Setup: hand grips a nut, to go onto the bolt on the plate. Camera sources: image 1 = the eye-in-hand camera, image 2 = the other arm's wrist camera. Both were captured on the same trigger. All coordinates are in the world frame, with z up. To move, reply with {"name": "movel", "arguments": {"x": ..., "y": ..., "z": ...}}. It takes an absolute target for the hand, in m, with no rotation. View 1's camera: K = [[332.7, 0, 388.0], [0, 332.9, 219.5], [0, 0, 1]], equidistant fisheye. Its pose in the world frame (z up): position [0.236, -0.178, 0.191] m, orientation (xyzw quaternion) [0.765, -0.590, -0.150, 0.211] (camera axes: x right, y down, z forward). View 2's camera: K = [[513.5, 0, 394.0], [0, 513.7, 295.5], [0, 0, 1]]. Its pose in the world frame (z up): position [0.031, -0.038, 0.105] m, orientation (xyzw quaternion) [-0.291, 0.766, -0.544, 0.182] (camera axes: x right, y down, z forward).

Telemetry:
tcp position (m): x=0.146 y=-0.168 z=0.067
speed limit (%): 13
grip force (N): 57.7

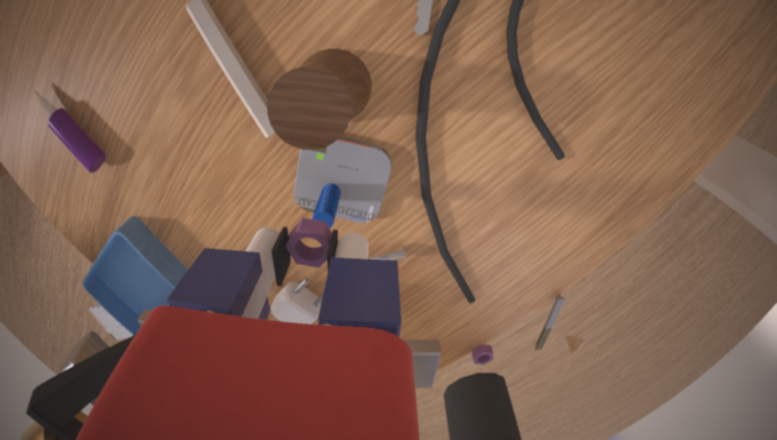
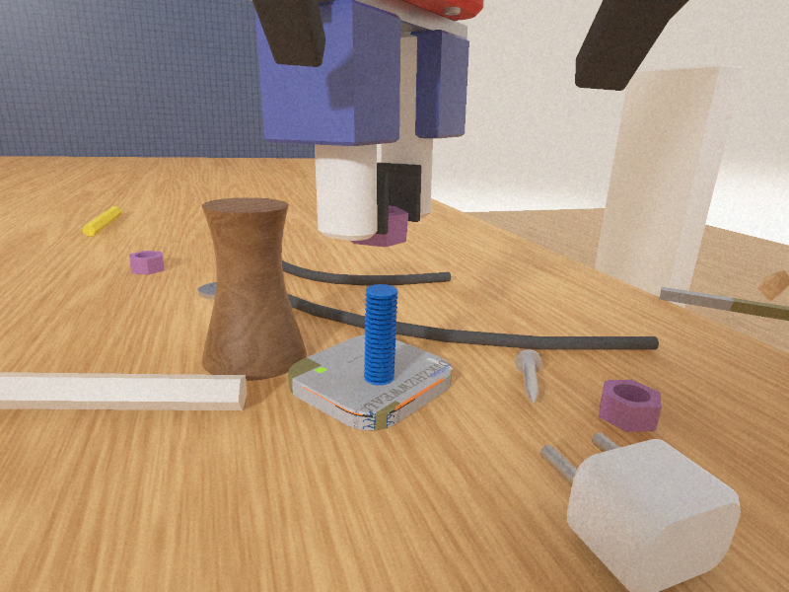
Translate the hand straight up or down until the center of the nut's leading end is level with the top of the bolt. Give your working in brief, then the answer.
Now at x=0.146 y=-0.168 z=0.067
Move by x=0.000 y=0.000 z=-0.019
x: 0.146 + 0.000 = 0.146
y: -0.168 + 0.000 = -0.168
z: 0.067 - 0.019 = 0.048
Answer: {"name": "movel", "arguments": {"x": 0.146, "y": -0.168, "z": 0.048}}
